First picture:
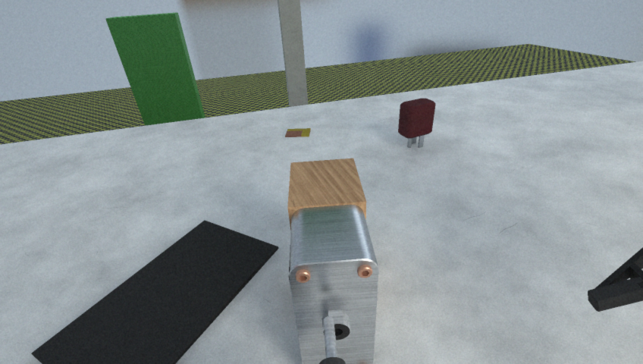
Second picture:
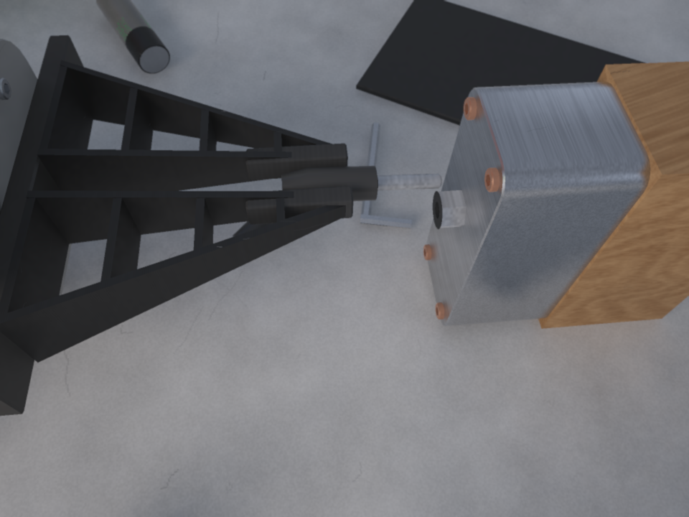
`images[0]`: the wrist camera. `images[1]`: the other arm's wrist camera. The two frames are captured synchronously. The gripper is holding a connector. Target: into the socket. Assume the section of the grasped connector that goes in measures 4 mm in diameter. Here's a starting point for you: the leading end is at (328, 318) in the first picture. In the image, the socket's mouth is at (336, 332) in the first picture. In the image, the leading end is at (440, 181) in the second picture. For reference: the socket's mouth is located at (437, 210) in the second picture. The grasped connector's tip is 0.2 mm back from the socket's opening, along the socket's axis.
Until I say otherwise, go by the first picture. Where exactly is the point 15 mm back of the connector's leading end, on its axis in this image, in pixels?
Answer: (331, 356)
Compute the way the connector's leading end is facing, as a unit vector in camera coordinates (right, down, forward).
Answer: [-0.05, -0.48, 0.87]
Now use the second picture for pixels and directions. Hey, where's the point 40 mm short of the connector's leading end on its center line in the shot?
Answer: (291, 185)
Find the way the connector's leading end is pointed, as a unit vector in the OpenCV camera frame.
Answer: [0.99, -0.05, 0.13]
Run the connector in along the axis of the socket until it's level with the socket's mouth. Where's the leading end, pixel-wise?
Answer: (441, 180)
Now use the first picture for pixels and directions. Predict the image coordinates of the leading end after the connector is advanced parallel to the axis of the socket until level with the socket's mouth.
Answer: (328, 318)
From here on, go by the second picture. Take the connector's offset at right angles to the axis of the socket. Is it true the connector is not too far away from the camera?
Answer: Yes
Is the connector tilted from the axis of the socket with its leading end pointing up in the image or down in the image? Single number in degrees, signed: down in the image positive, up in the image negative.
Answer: +1
